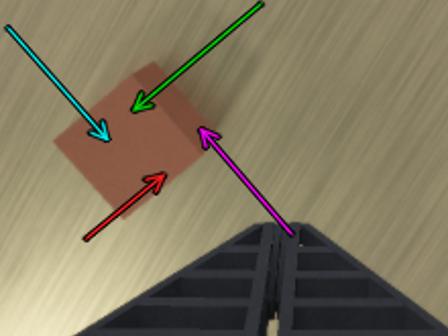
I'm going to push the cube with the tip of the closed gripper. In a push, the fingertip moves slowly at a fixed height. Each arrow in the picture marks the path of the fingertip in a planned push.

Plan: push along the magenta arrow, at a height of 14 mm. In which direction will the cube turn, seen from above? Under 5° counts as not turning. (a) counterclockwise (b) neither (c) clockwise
a
